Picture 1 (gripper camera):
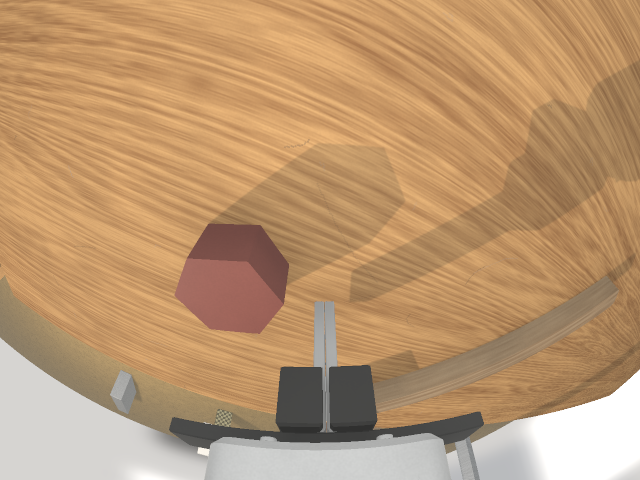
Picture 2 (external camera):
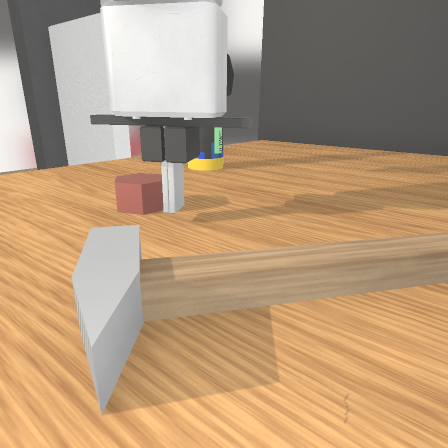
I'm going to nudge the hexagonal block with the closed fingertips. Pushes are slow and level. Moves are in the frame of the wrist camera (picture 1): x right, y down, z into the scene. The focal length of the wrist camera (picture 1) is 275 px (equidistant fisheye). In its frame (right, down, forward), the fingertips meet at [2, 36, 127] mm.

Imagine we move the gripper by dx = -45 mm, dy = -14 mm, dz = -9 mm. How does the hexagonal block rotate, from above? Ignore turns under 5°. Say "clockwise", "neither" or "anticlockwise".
clockwise

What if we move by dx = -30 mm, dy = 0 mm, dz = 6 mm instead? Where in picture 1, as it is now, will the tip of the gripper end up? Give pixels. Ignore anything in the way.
[264, 310]

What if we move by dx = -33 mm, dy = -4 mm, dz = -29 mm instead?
[239, 322]

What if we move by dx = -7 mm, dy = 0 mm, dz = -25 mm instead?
[306, 330]
